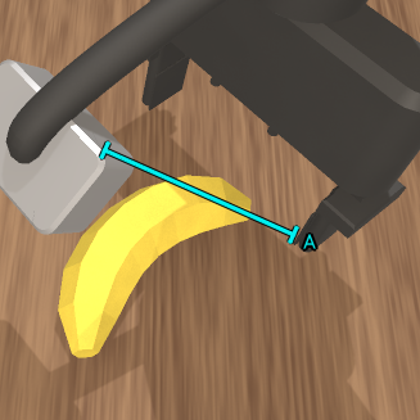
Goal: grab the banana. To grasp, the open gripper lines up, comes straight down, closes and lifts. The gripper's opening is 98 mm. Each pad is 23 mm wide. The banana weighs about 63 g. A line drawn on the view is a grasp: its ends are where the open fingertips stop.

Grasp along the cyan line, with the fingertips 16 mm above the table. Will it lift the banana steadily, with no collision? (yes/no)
no
